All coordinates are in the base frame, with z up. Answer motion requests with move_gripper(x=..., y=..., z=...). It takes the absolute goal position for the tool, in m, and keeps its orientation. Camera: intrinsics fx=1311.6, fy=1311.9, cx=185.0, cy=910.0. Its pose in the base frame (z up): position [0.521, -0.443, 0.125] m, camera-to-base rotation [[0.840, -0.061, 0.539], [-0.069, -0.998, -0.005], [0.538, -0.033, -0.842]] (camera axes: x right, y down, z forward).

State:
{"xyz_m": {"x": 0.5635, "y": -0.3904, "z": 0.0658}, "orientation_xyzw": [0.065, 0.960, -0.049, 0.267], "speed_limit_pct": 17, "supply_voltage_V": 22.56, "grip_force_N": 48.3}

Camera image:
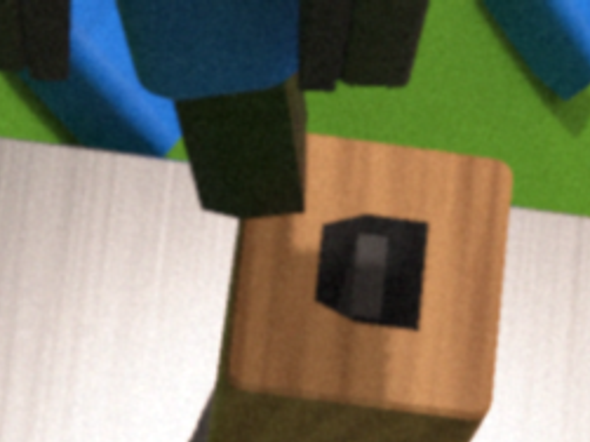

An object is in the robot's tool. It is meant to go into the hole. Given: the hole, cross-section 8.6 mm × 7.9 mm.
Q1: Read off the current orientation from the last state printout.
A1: [0.065, 0.960, -0.049, 0.267]
